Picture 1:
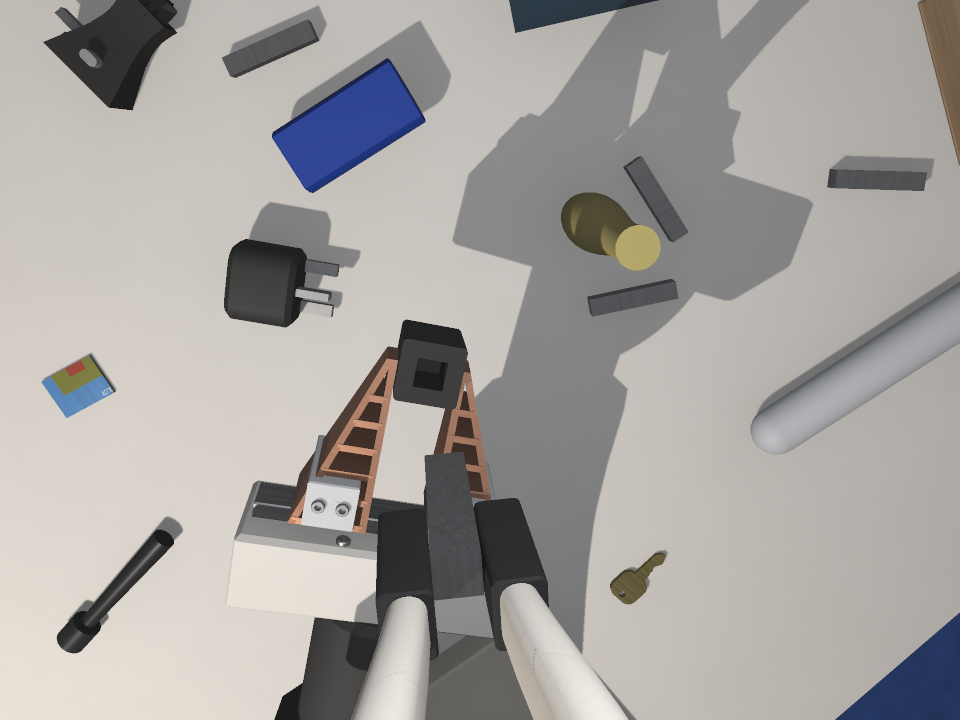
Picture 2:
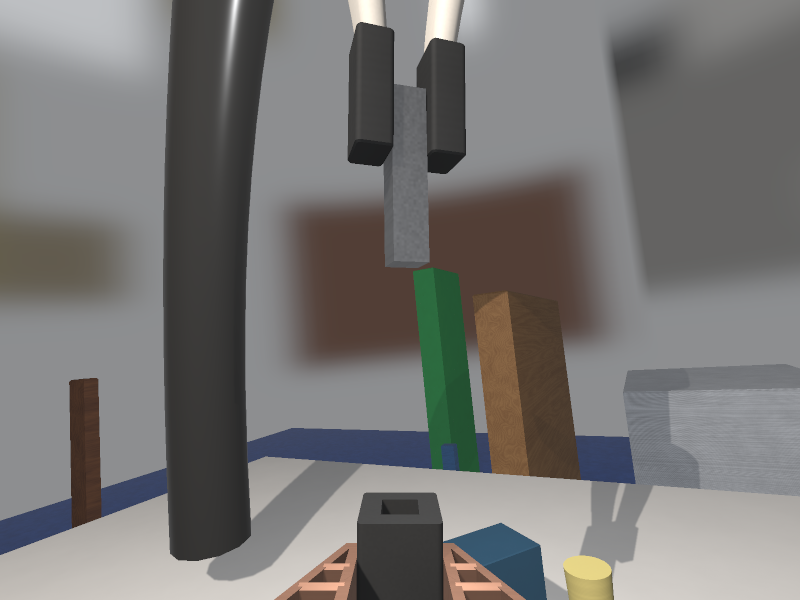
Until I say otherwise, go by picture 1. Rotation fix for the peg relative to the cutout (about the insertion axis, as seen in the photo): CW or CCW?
CW
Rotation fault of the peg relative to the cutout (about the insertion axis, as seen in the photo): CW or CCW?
CCW
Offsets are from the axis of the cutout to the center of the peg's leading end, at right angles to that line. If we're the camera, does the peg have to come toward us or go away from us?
toward us
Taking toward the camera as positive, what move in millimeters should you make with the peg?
4.9 mm
